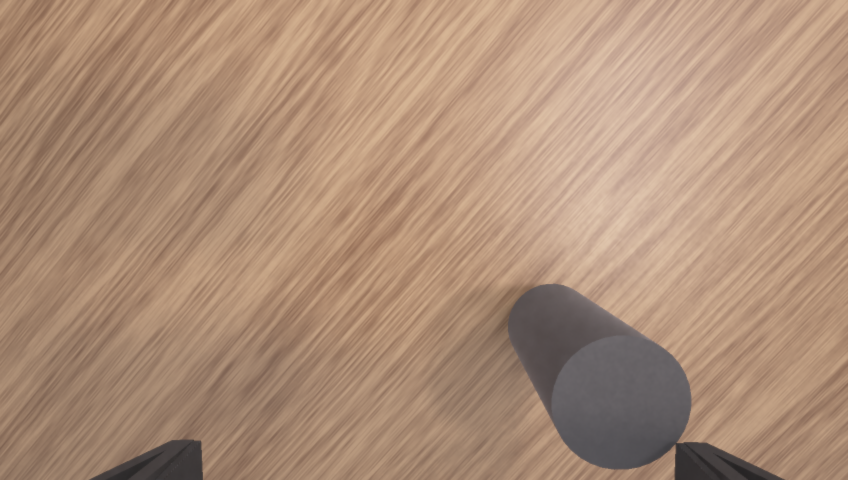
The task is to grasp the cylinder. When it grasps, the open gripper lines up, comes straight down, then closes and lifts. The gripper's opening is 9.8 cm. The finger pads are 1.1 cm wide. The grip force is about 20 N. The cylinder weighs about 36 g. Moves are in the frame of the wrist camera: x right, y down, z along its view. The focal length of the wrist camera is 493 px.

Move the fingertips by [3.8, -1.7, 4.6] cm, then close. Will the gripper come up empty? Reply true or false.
false

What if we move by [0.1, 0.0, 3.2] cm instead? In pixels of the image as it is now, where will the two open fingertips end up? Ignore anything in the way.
[259, 410] and [616, 412]
